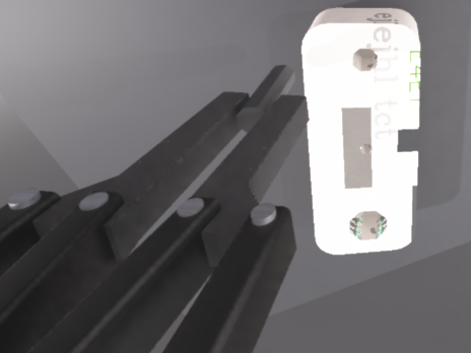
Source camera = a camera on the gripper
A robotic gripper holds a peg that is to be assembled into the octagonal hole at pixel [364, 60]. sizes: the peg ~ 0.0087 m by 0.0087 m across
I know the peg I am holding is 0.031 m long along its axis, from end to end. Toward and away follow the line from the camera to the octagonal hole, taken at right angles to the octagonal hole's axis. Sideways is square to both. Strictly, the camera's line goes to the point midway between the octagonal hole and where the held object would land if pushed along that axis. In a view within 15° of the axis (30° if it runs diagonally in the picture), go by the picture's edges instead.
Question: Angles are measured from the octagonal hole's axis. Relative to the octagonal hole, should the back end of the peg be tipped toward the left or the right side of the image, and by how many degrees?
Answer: Toward the right side, 2 degrees
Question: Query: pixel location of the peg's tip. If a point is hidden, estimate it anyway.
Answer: x=282, y=76
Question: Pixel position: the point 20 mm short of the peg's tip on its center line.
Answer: x=264, y=103
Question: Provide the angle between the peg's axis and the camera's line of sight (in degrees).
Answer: 30
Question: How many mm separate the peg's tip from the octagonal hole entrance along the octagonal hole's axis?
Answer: 10 mm
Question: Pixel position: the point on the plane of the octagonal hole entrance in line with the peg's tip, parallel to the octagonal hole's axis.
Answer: x=288, y=65
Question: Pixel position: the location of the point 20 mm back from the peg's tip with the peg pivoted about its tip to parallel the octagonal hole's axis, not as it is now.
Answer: x=267, y=103
